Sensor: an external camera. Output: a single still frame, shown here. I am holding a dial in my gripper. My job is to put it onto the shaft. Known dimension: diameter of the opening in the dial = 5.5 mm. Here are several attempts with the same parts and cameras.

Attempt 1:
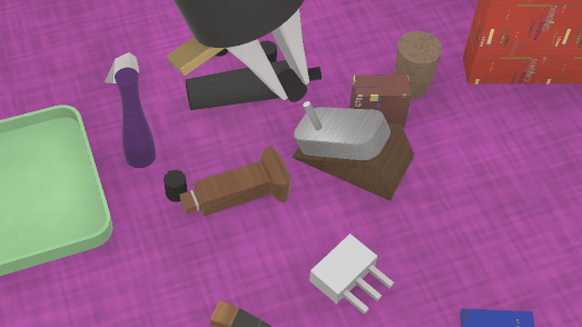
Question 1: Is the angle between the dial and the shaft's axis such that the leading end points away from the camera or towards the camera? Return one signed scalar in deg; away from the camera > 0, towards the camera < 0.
2
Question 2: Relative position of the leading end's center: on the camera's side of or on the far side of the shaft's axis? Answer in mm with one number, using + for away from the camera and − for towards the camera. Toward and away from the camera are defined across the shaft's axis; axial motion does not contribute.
3.3
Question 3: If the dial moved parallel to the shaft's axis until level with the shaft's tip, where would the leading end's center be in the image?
(302,102)

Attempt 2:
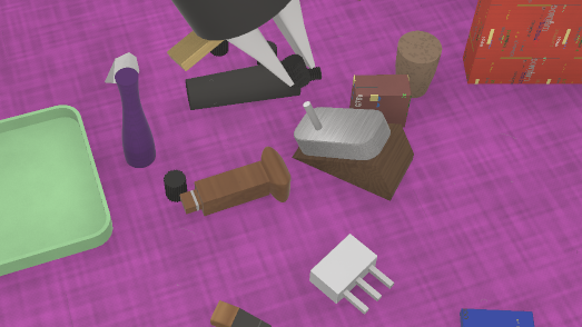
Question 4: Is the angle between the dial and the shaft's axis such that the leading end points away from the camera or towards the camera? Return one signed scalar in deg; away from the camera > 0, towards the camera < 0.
-2
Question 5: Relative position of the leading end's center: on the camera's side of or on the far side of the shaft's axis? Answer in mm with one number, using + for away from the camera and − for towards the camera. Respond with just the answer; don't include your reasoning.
-1.7
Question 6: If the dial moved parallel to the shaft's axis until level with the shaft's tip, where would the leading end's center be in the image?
(311,103)

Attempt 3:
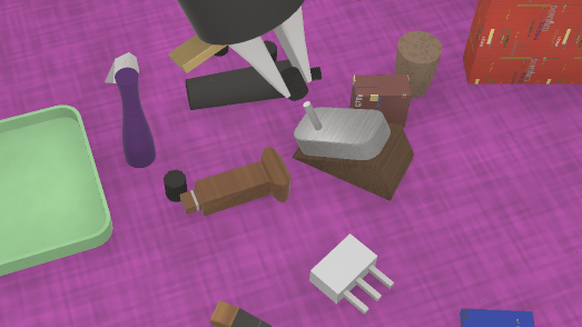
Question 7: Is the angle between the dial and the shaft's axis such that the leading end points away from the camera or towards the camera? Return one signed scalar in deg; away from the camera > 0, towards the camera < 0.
2
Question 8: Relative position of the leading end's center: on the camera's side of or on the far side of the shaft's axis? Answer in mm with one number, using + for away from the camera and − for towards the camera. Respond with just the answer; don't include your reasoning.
1.2
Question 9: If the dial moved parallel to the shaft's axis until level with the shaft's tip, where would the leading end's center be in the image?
(303,104)

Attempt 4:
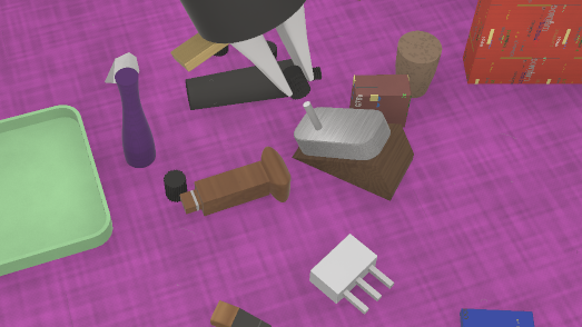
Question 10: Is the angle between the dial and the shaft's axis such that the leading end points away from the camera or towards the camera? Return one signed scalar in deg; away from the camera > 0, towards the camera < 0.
0
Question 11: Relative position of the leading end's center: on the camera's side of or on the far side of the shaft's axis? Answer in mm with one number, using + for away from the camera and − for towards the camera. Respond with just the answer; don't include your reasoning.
0.0
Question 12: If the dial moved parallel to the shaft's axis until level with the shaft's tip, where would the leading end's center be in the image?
(306,104)

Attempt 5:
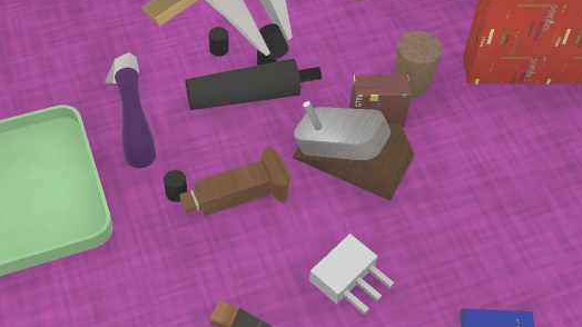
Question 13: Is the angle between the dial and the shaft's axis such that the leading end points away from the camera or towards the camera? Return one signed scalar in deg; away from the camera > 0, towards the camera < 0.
2
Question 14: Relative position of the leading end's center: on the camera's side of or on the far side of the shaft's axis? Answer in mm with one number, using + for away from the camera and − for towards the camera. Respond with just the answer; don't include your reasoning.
-0.8
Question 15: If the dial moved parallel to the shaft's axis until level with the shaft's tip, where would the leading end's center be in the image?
(305,105)

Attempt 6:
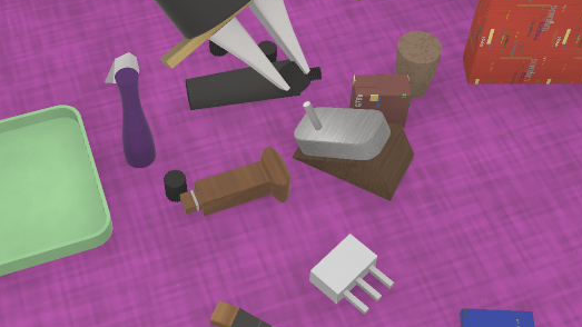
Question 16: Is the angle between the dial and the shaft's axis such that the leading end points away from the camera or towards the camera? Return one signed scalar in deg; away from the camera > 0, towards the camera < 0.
-17
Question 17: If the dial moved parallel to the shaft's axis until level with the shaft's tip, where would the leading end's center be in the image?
(309,103)

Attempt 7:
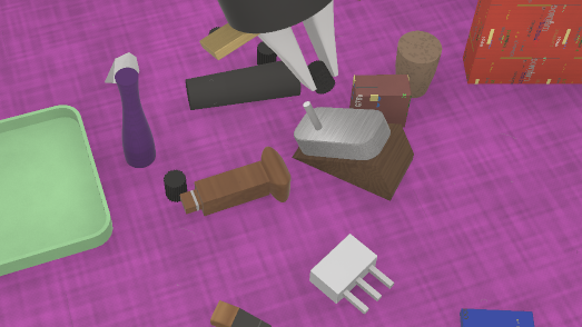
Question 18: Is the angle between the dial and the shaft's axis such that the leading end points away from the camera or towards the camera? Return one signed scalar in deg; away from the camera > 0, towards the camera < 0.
1
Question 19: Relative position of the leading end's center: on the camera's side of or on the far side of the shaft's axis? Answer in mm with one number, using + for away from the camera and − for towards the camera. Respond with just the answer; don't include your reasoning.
3.5
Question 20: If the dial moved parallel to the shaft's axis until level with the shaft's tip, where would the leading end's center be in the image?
(327,90)

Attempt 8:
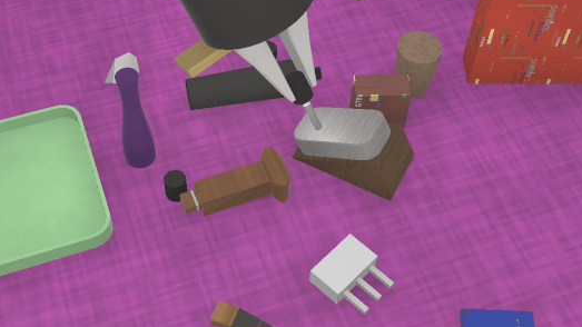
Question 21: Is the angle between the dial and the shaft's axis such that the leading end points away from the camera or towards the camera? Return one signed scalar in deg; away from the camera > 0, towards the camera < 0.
0
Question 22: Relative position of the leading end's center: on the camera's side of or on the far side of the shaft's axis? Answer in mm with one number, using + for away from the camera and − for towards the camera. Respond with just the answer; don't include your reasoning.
0.1
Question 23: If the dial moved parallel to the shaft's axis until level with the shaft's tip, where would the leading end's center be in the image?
(306,103)
